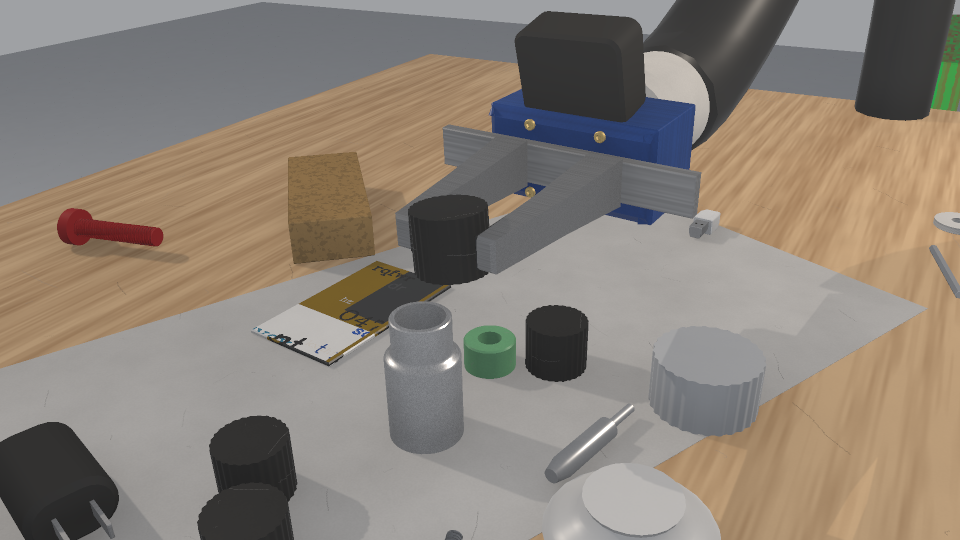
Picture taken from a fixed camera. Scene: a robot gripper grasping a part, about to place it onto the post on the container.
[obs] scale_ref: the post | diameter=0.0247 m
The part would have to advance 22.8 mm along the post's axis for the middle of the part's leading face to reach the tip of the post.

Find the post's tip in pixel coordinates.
x=420, y=316
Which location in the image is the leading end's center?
x=453, y=269
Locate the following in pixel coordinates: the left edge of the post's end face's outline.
x=389, y=317
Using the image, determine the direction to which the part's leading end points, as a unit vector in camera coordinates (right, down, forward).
[0.07, 0.92, 0.39]
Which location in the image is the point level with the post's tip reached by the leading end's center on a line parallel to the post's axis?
x=455, y=322
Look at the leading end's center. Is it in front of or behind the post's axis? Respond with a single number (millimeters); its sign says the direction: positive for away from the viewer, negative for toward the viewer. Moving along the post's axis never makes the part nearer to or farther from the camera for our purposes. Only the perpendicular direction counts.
-6.1
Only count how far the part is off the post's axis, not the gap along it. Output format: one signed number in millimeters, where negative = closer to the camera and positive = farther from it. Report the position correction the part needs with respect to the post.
6.1
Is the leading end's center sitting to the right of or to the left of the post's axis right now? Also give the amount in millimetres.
13.3 mm right
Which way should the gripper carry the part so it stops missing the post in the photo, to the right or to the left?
It should carry it to the left.
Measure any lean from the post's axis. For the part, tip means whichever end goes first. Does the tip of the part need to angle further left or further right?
Further left
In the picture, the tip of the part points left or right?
right
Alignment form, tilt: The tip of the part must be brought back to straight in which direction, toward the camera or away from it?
The tip must be brought back 4° away from the camera.
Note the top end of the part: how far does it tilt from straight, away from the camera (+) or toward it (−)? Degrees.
4°
